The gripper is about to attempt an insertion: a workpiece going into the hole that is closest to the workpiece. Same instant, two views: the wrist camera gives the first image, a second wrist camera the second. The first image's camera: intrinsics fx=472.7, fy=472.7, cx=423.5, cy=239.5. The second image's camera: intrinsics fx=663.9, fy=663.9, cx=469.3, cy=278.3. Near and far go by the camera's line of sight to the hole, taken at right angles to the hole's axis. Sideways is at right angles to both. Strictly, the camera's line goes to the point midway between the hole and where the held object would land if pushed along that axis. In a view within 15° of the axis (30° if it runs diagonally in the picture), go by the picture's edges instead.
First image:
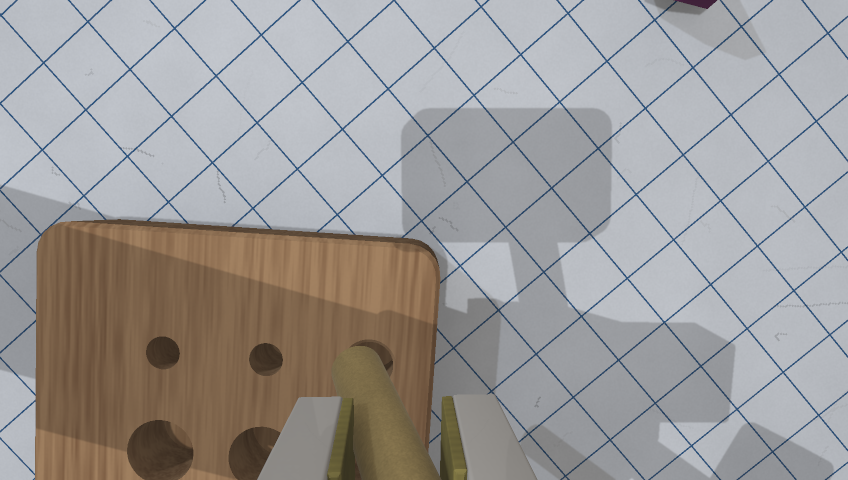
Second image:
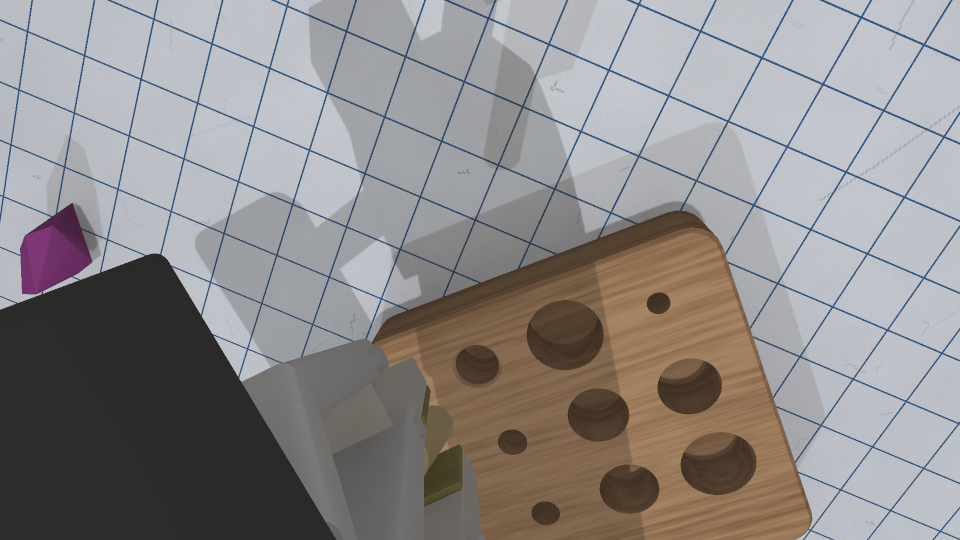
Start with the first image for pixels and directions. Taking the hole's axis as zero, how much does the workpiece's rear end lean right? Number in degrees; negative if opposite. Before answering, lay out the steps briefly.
Tip at (355, 366)
30 mm back along its center line: (390, 455)
If it were straight, that would be at (328, 429)
The difference has a component of 67.9 px right
At about 6.09 px/mm, that's 67.9 / 6.09 = 11.1 mm
Its rear end leans asin(11.1 / 30) = 22° that way, so its tip points left
Answer: 22

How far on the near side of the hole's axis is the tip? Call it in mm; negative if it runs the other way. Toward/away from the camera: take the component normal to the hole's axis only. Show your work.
The first image: tip at (355, 366), hole at (368, 366)
The second image: tip at (433, 424), hole at (477, 366)
Let g be the gap along the axis, d the offset away from the first image's camera, and s the offset to the right in the first image
s ≈ -3.1 mm
In the first image it looks 0.9 mm out along the axis: 0.34 g + 0.94 d + 0.03 s = 0.9
In the second image it looks 18.6 mm out along the axis: 0.45 g - 0.26 d - 0.85 s = 18.6
Solving: g = 29.8 mm, d = -9.7 mm
Answer: 9.7

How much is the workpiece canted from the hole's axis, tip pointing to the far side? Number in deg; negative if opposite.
-3
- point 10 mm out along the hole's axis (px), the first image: (364, 379)
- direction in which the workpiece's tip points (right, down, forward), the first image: [-0.33, -0.25, 0.91]
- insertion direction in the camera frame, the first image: [0.00, -0.07, 1.00]
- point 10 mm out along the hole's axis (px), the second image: (473, 380)
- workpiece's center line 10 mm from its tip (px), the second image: (428, 430)
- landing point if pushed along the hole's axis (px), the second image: (448, 376)
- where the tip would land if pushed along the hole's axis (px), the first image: (370, 331)

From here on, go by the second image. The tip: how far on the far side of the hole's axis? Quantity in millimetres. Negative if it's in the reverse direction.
6.2

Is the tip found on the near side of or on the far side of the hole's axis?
far side

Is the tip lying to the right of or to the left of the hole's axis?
left

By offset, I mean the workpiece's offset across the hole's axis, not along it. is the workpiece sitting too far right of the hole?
no
